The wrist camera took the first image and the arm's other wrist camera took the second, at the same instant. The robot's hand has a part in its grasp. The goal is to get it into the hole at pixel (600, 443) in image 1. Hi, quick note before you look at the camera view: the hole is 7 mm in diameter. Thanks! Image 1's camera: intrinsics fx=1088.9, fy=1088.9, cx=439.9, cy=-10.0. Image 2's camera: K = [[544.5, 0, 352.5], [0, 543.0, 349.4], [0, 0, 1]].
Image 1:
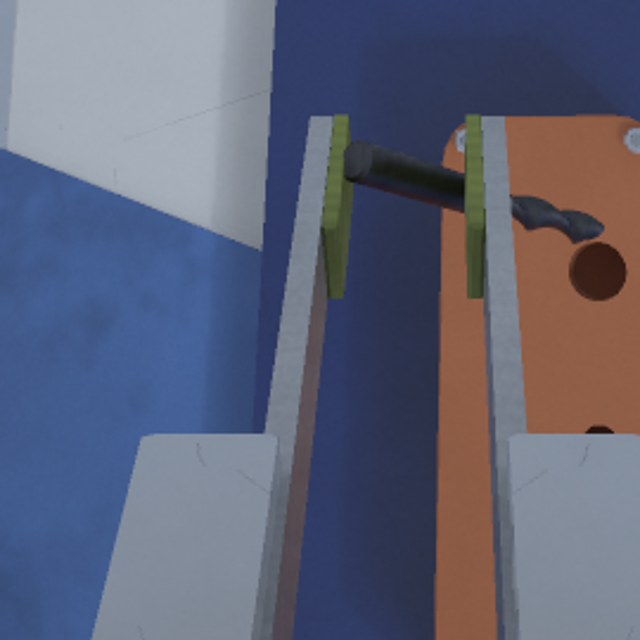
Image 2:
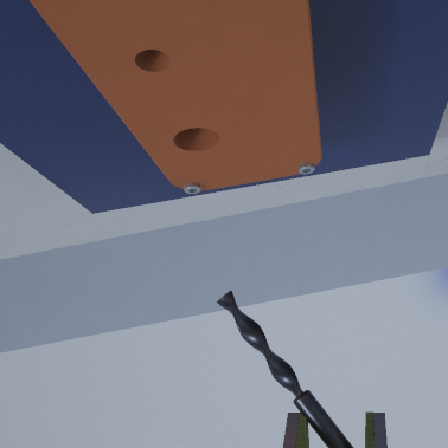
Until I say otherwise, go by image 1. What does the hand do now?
Swing the part's tail end 27° to the right and 7° toward the bottom of the picture, pivoting on its leading end. Move the part 1.8 mm to the left and 40.3 mm toward the bottom of the picture. Then slide it straight in.
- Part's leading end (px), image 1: (591, 232)
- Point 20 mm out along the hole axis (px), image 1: (595, 461)
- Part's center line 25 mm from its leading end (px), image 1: (510, 207)
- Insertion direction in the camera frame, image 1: [0.19, 0.24, 0.95]
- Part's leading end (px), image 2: (223, 296)
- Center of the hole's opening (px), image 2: (153, 61)
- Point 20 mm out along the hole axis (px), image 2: (168, 152)
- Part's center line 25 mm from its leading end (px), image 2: (280, 369)
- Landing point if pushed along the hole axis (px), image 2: (199, 152)
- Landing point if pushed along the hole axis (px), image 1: (601, 236)

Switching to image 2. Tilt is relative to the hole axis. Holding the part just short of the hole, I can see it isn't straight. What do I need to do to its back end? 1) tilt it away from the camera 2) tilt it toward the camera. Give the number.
2
